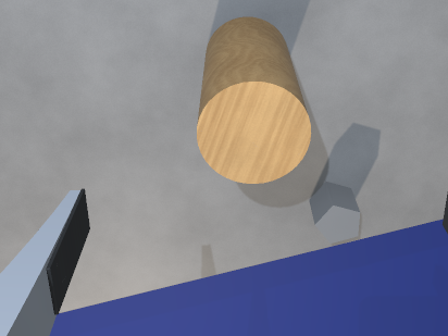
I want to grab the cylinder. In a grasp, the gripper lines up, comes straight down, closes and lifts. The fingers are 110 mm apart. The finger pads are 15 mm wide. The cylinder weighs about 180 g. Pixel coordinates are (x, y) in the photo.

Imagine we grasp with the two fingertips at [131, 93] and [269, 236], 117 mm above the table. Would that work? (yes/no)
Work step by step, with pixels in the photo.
Way in: clear.
The fingers overlap it by 2 mm from their tips.
They meet a corner or a slope.
That's too steep for friction to hold.
Answer: no
